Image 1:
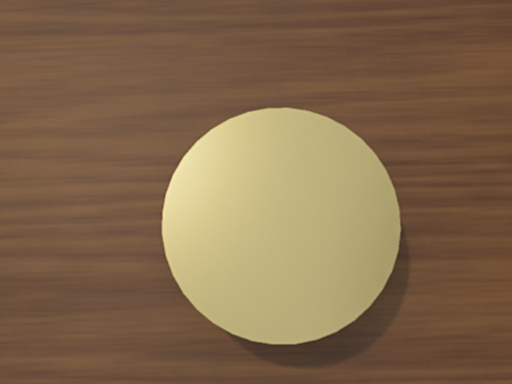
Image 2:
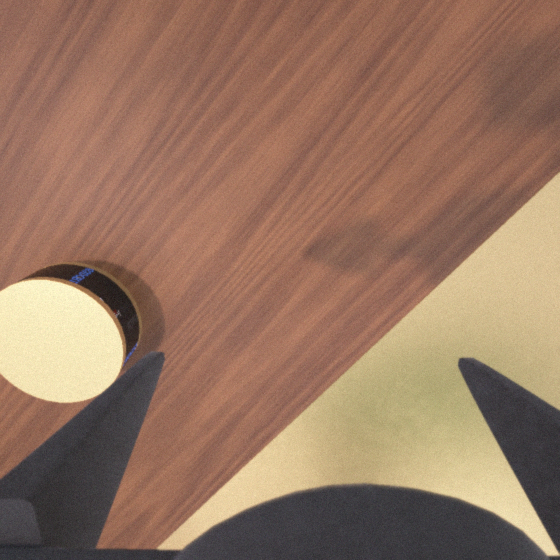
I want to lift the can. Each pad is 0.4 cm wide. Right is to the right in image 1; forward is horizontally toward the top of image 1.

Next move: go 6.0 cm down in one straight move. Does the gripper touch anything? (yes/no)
no
